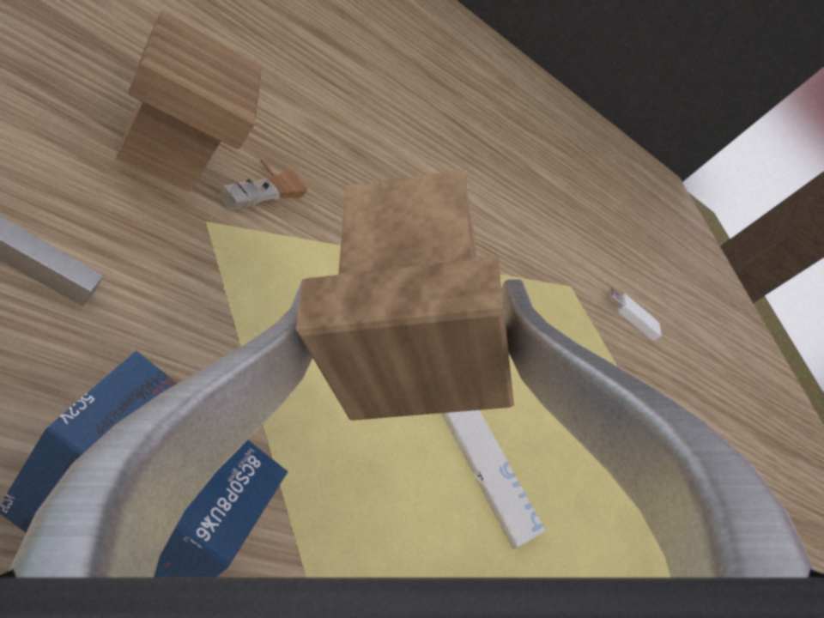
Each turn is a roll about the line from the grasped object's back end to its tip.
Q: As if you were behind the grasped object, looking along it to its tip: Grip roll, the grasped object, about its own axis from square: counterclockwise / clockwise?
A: counterclockwise

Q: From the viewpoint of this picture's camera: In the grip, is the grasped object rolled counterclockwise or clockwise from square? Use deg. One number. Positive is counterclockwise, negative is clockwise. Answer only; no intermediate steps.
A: 10.3
